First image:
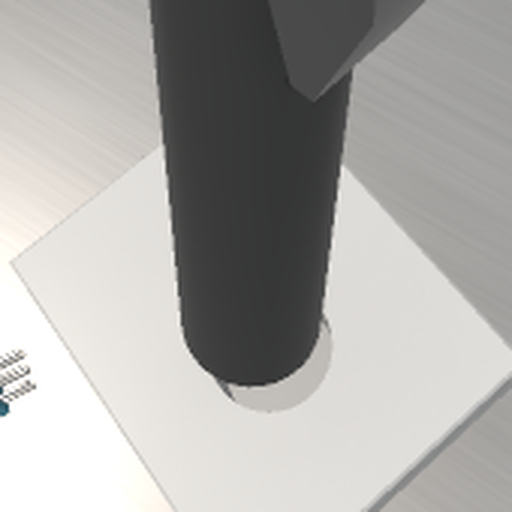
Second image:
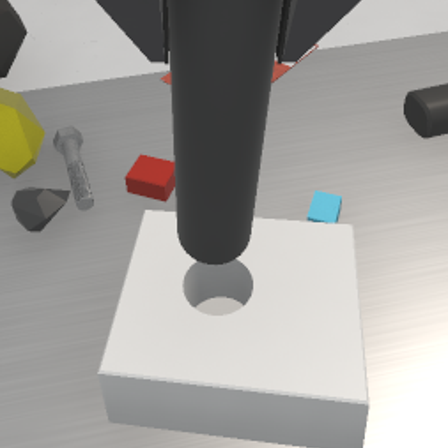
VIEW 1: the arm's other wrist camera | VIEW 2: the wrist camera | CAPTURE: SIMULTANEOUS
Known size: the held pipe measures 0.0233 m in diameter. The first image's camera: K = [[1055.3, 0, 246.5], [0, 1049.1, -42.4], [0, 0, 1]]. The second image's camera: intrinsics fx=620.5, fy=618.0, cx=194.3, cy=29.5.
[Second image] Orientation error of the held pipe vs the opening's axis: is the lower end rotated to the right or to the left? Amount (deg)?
Left, 3°
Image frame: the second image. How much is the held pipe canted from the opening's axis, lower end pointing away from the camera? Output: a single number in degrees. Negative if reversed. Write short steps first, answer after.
If it were straight, the held pipe would be seen about 42° from end-on
It's seen about 27° from end-on
Its top leans 42 - 27 = 15° nearer to the camera, so its lower end points further from the camera
Answer: +15
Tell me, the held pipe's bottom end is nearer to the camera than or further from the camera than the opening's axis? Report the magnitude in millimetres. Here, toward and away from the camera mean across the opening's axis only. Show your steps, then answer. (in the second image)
Lower end at (214, 229), opening at (217, 283)
Gap along the axis ≈ 26.3 mm
Pushed straight in, it lands at (217, 283)
Its miss has a component of 0.3 px further from the camera
Scale that way ≈ 2.55 px/mm
Offset = 0.3 / 2.55 = 0.1 mm
Answer: Further, 0.1 mm
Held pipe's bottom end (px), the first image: (251, 317)
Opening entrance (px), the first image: (269, 344)
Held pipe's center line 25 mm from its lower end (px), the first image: (252, 244)
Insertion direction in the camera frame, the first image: [0.13, 0.50, 0.86]
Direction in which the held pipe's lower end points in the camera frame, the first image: [0.00, 0.68, 0.73]
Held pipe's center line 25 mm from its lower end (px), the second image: (216, 187)
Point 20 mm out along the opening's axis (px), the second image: (215, 243)
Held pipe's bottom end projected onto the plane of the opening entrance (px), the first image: (269, 345)
